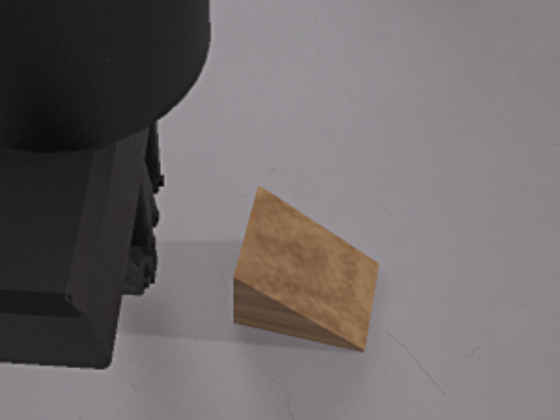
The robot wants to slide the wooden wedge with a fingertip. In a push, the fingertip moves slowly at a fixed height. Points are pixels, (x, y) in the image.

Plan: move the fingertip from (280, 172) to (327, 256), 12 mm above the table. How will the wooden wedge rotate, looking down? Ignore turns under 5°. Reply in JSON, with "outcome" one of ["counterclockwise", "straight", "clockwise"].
{"outcome": "clockwise"}

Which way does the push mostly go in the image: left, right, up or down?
down
